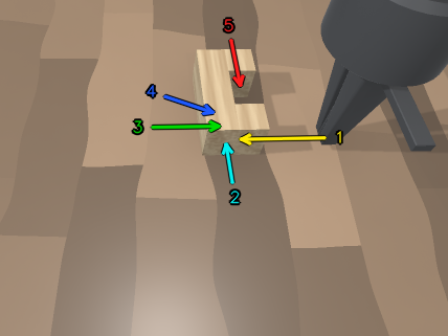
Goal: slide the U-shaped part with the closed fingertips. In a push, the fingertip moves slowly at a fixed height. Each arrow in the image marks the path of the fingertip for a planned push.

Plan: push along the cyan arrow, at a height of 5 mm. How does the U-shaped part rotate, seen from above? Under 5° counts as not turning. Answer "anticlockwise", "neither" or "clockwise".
neither

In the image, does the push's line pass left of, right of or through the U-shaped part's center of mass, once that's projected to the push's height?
Through it

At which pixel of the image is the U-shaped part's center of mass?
(223, 100)

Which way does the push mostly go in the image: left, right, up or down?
up
